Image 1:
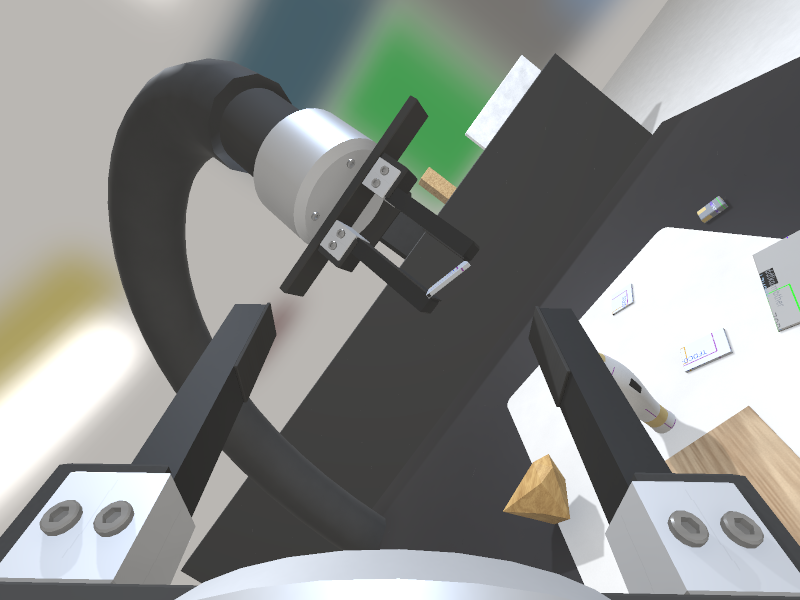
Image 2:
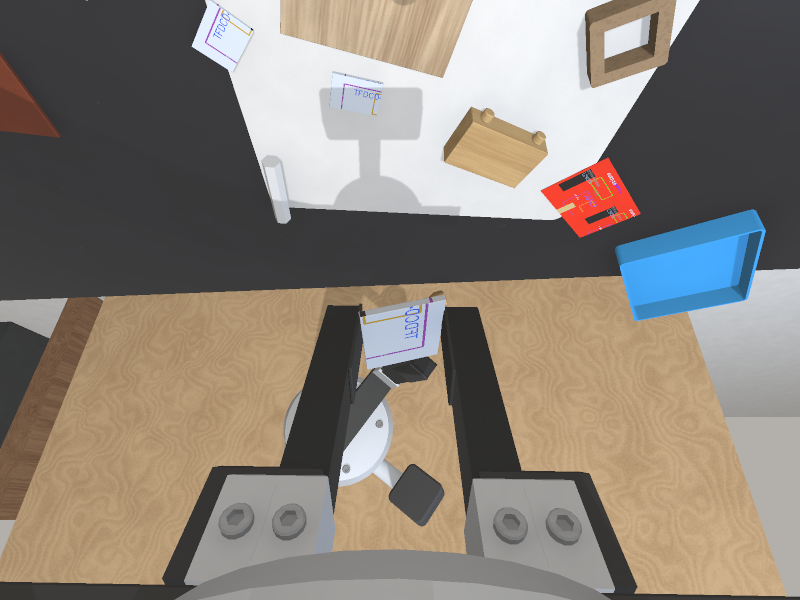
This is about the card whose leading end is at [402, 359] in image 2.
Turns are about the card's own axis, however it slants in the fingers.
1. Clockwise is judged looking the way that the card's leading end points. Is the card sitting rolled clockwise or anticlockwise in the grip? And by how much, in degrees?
Anticlockwise, 14.7 degrees
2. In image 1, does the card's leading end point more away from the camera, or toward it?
Toward
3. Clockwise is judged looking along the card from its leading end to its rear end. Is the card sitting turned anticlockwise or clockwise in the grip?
Clockwise
